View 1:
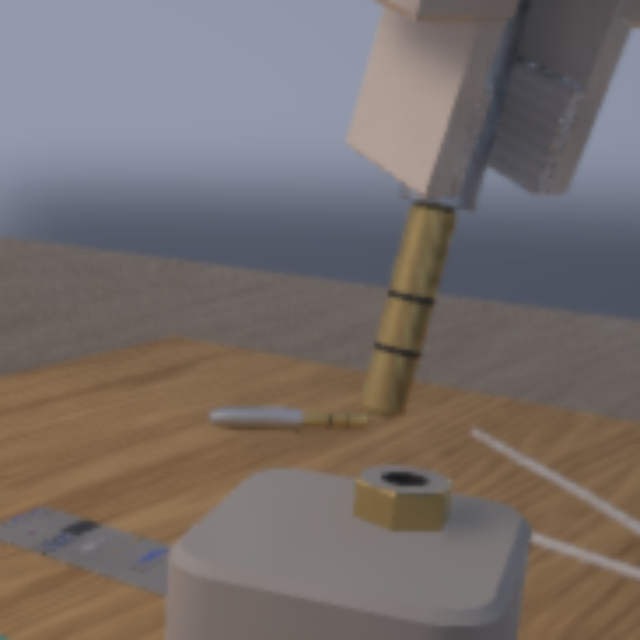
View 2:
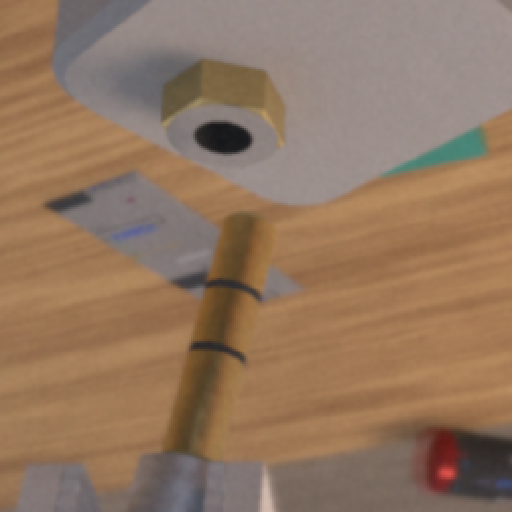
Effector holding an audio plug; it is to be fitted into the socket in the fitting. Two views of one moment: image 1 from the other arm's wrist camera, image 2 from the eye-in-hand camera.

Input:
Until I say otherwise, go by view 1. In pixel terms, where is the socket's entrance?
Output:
(404, 479)
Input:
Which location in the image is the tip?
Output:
(380, 414)
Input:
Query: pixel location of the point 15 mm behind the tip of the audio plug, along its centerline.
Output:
(407, 311)
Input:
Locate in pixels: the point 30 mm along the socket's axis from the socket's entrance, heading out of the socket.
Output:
(426, 270)
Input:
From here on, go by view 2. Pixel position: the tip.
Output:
(251, 221)
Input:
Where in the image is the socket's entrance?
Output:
(223, 137)
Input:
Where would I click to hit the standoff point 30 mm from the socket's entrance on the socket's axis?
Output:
(211, 383)
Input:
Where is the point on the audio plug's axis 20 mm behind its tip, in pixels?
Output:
(210, 382)
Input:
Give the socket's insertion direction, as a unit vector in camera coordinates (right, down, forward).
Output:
[-0.01, -0.95, 0.32]
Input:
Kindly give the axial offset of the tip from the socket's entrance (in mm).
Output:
9.3
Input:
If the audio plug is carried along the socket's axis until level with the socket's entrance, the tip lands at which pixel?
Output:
(254, 150)
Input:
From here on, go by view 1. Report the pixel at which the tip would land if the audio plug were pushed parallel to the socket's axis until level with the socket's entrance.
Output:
(374, 476)
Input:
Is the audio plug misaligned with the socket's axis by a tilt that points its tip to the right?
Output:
No
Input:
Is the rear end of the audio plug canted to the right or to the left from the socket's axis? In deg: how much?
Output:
9° right
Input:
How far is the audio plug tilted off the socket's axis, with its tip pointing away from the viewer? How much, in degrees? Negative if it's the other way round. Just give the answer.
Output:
-7
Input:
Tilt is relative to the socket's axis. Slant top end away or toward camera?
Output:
toward
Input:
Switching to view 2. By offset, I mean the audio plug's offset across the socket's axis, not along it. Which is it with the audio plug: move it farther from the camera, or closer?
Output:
Move it closer to the camera, 2.0 mm.
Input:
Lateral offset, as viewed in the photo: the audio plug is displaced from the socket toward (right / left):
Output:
Right
